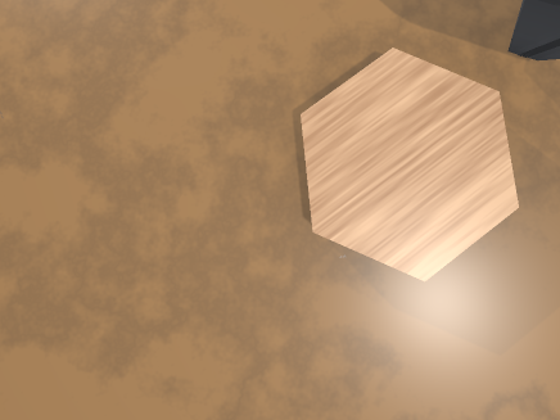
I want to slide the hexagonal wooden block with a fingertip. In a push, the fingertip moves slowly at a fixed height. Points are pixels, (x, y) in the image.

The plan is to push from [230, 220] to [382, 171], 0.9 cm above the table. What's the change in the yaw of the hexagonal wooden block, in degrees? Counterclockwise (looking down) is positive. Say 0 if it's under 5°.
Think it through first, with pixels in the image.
In the image, it goes mostly right.
The center of mass is at [404, 163].
The push's line passes through the center of mass.
Pushing right, through the center of mass, slides it with almost no turn.
Answer: 0
